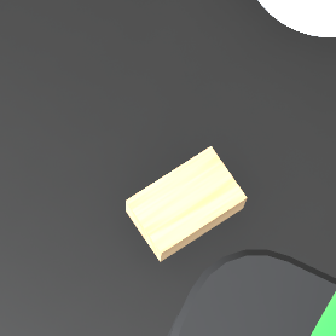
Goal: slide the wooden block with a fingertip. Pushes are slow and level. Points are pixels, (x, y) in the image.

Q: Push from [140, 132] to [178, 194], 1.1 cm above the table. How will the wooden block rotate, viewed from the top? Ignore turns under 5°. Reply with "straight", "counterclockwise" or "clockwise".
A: straight
